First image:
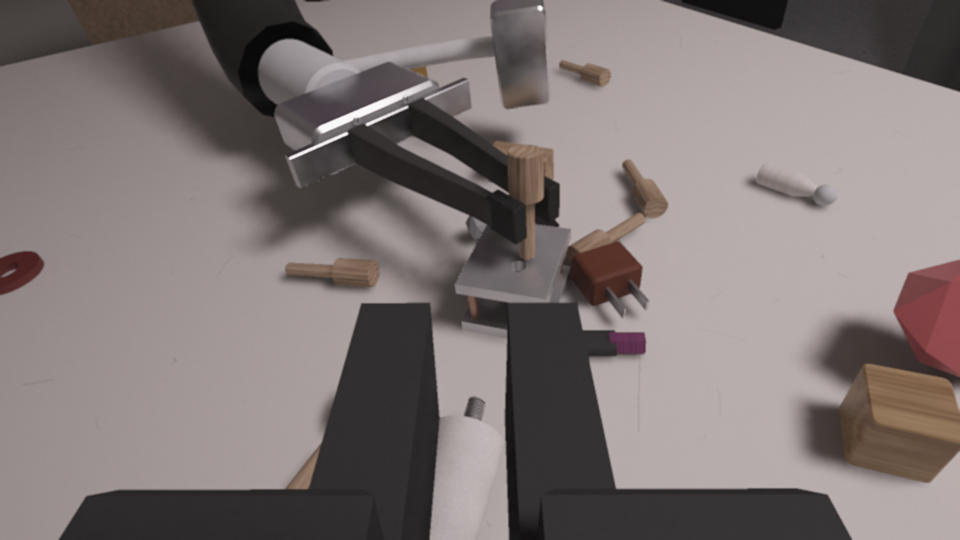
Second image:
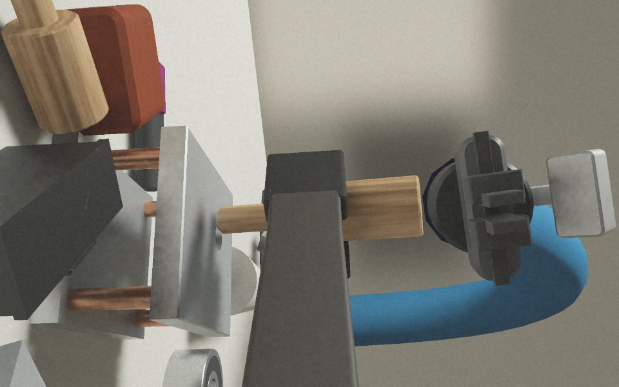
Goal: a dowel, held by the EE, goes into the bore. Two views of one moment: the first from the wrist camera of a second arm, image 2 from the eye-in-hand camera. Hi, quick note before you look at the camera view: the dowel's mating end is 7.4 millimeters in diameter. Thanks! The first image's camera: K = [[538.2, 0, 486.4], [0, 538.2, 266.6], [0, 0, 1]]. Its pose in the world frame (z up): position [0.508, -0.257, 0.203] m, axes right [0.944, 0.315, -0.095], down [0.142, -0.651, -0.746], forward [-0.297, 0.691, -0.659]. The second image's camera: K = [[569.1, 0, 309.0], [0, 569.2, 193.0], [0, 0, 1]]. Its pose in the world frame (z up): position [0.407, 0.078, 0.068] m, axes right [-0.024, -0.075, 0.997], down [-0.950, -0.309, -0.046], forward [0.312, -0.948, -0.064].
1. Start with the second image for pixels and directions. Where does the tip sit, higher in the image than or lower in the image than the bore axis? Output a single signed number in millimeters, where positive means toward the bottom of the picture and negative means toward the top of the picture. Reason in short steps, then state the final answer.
Tip at [220, 220], bore at [218, 237]
Gap along the axis ≈ 1.7 mm
Pushed straight in, it lands at [214, 220]
Its miss has a component of 16.9 px toward the top of the picture
Scale that way ≈ 3.64 px/mm
Offset = 16.9 / 3.64 = 4.6 mm
Answer: -4.6

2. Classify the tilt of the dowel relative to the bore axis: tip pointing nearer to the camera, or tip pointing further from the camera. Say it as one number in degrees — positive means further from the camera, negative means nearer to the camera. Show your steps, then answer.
If it were straight, the dowel would be seen about 77° from end-on
It's seen about 69° from end-on
Its tail end leans 77 - 69 = 8° nearer to the camera, so its tip points further from the camera
Answer: 8

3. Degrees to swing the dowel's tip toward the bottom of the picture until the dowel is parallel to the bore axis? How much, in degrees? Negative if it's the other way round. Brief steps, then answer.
Tip at [220, 220]
50 mm back along its center line: [406, 206]
If it were straight, that would be at [406, 212]
The difference has a component of 5.1 px toward the top of the picture
At about 3.87 px/mm, that's 5.1 / 3.87 = 1.3 mm
Its tail end leans asin(1.3 / 50) = 1° that way, so its tip points toward the bottom of the picture
Answer: -1

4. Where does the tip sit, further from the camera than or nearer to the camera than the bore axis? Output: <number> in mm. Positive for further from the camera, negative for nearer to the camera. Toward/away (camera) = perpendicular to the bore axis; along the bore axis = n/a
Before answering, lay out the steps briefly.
The second image: tip at [220, 220], bore at [218, 237]
The first image: tip at [527, 256], bore at [517, 266]
Let g be the gap along the axis, d the offset away from the second image's camera, and s the offset downward in the second image
s ≈ -4.6 mm
In the second image it looks 0.5 mm out along the axis: 0.97 g + 0.22 d = 0.5
In the first image it looks 4.3 mm out along the axis: 0.75 g - 0.66 d + 0.05 s = 4.3
Solving: g = 1.6 mm, d = -5.0 mm
Answer: -5.0
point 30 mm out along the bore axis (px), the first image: [513, 215]
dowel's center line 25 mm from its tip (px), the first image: [526, 210]
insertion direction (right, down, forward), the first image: [0.10, 0.75, 0.66]
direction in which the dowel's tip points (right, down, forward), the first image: [0.06, 0.84, 0.54]
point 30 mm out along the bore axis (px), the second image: [326, 232]
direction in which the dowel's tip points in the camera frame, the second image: [-0.97, 0.08, 0.21]
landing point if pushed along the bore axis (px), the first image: [527, 259]

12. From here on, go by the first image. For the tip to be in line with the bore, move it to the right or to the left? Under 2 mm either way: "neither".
left

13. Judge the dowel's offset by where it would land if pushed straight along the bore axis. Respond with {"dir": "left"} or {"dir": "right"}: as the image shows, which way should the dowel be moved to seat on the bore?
{"dir": "left"}
